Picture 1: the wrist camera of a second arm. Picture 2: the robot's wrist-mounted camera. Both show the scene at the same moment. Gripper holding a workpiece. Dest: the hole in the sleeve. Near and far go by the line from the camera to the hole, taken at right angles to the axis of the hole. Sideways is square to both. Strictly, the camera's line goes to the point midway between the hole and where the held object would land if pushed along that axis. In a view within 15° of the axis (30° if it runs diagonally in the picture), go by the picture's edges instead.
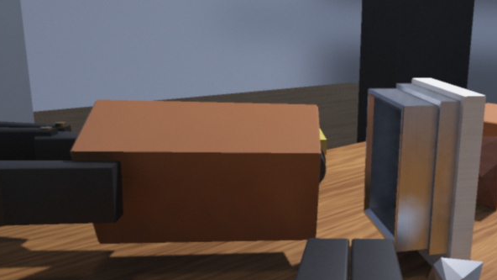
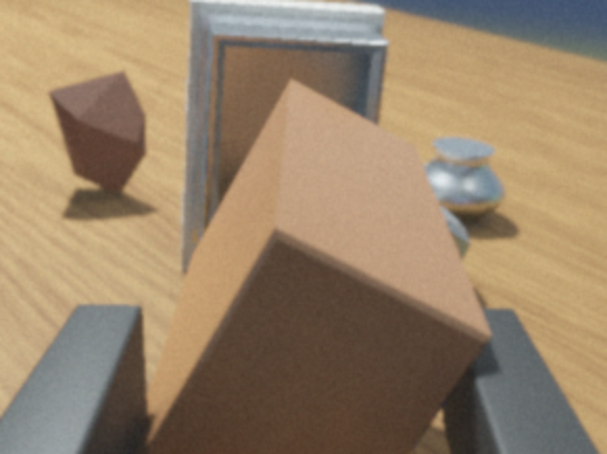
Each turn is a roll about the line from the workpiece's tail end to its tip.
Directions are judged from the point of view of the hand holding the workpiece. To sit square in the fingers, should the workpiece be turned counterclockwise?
Yes
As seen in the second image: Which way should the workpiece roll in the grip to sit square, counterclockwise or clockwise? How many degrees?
Counterclockwise, 28°
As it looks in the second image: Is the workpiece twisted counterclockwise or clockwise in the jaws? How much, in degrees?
Clockwise, 28°
